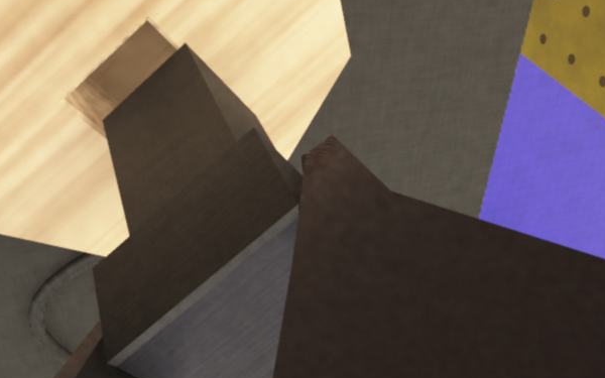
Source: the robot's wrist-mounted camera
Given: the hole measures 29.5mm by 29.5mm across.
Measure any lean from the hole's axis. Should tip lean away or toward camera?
toward
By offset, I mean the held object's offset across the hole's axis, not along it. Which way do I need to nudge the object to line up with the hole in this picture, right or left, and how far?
Left, 7 mm
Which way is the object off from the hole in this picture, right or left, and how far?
Right, 7 mm
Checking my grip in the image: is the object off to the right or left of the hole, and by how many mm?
Right, 7 mm
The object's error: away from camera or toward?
Away from the camera.
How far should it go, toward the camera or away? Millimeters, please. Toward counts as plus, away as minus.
+4 mm
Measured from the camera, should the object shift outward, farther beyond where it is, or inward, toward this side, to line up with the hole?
Inward
